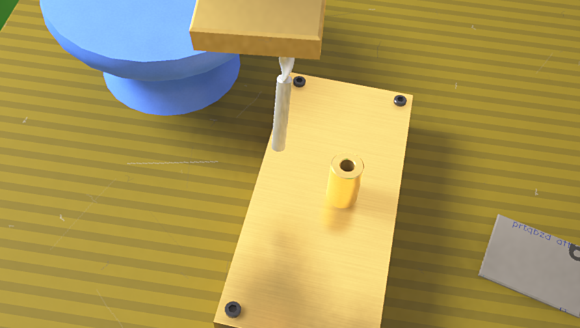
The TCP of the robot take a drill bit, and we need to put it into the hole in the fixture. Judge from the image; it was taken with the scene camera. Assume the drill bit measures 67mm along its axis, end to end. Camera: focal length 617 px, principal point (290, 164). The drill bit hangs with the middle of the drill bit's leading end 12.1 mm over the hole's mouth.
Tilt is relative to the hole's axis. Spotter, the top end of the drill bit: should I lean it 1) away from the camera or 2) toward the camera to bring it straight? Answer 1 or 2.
2
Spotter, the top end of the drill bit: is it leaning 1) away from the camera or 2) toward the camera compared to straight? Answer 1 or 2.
1
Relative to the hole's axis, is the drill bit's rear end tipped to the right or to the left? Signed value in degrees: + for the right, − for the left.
+1.5
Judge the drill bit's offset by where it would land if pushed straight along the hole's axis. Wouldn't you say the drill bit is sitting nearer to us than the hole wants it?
Yes
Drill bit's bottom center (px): (278, 148)
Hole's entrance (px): (347, 165)
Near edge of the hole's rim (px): (347, 171)
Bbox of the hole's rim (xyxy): [340, 159, 355, 171]
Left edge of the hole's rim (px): (340, 164)
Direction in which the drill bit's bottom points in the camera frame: [-0.08, 0.72, 0.69]
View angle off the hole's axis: 35.8°
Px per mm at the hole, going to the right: 2.7
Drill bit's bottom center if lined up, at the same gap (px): (351, 145)
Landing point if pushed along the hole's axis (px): (277, 167)
